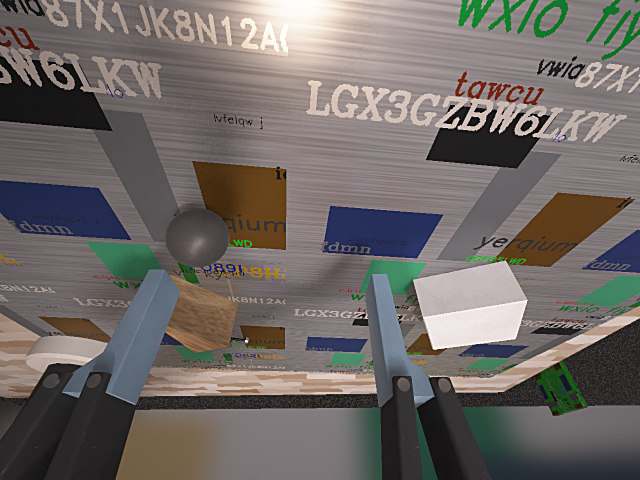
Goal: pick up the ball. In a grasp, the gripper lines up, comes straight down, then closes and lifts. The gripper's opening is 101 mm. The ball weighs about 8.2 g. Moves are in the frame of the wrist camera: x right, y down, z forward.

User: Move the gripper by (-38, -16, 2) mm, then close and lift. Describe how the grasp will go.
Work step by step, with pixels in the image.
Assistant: Open fingertips: (102, 251) and (295, 255)
Their height above the table: 17 mm
Way in: clear.
The fingers overlap it by 12 mm from their tips.
Width at the pads: 28 mm
Once gripped, the pads press on it about 10° from head-on.
Weight: about 8.2 g
Center of mass: (198, 237), 6 mm horizontally from the middle of where it's gripped
The pads can hold that.
Answer: It's held firmly, and lifts cleanly.

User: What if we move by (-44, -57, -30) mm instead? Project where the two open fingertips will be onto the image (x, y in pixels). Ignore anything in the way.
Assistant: (26, 153) and (274, 160)

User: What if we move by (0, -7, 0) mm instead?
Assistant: (173, 268) and (368, 272)

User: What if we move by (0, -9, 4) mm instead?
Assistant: (177, 263) and (366, 267)

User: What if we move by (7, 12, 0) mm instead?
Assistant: (186, 304) and (380, 307)
